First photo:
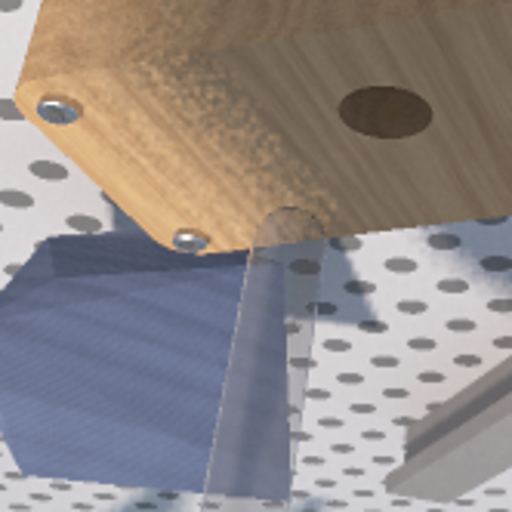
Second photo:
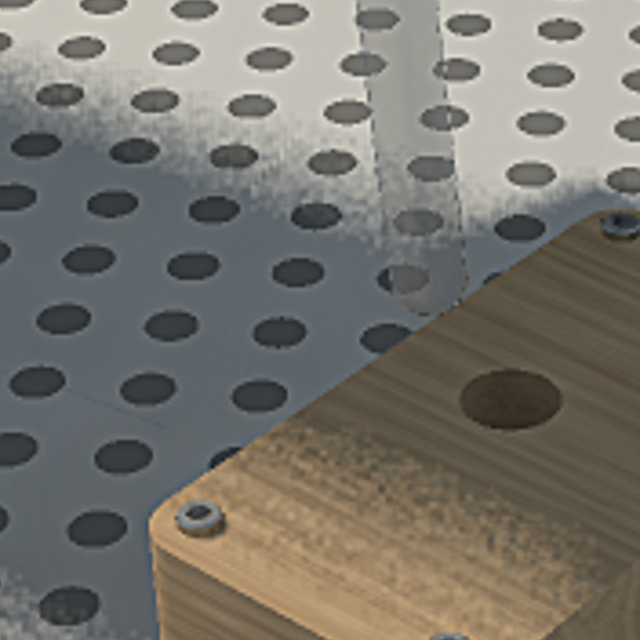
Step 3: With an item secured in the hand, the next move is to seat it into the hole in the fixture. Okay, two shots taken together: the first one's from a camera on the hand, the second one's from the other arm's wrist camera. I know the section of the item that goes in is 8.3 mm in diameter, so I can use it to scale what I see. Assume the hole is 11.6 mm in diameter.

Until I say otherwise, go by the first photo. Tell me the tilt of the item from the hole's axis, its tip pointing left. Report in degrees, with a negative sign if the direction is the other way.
-1.4
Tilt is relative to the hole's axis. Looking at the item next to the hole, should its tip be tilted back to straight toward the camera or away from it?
Its tip should be tilted back toward the camera.
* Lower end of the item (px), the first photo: (294, 214)
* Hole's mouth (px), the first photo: (385, 113)
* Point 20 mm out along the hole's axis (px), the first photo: (373, 259)
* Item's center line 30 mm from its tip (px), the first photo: (253, 458)
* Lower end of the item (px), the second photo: (432, 312)
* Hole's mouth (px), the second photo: (510, 399)
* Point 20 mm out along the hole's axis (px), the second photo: (509, 250)
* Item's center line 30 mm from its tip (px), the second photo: (402, 54)
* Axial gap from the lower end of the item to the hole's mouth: 14.9 mm
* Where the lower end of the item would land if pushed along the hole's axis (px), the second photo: (435, 423)
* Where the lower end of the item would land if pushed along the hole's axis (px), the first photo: (308, 106)
